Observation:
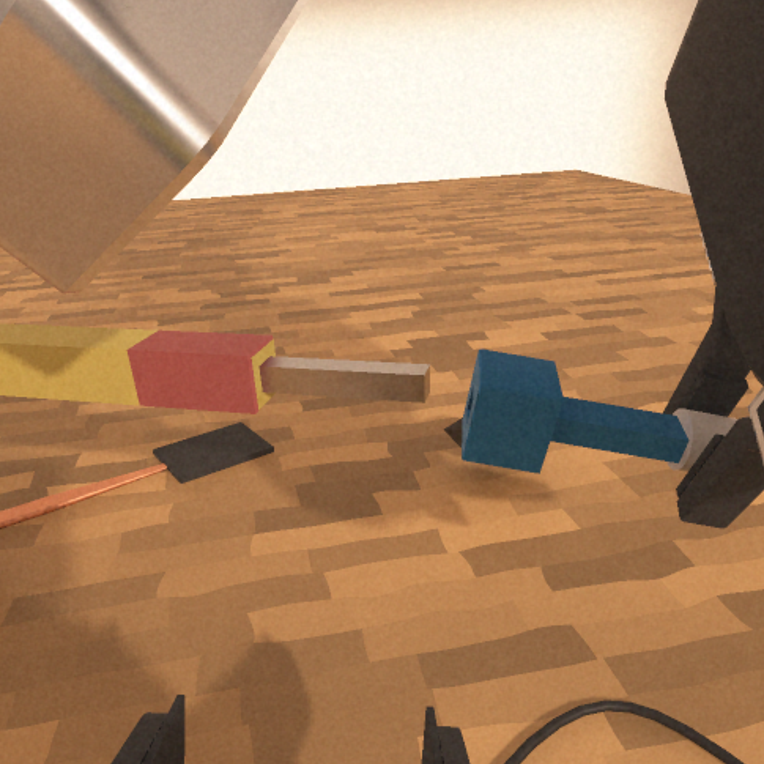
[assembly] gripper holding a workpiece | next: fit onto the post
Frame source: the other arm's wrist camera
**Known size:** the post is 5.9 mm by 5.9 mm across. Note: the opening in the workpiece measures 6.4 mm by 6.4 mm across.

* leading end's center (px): (470, 403)
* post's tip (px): (427, 383)
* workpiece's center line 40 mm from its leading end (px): (670, 437)
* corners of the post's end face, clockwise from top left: (430, 364), (430, 391), (424, 402), (424, 375)
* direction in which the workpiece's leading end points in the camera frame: [-0.98, -0.17, 0.02]
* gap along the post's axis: 9 mm
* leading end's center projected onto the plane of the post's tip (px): (426, 400)
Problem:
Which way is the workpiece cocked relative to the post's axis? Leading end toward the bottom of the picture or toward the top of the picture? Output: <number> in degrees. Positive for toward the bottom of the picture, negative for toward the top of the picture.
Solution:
-6
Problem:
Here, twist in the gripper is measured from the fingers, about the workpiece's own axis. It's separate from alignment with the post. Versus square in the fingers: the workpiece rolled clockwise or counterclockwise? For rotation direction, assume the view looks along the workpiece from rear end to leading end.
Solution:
clockwise
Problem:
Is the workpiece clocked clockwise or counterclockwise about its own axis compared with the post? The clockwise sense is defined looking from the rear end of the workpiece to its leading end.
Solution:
counterclockwise
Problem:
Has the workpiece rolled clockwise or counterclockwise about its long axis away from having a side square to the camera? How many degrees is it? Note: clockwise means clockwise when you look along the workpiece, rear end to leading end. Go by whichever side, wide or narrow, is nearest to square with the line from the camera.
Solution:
counterclockwise, 28°
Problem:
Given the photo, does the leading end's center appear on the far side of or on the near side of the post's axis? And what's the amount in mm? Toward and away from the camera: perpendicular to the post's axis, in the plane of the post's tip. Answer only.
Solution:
0 mm
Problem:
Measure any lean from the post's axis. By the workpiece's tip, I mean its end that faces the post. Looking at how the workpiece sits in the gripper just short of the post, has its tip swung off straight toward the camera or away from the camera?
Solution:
Its tip has swung 12° toward the camera.
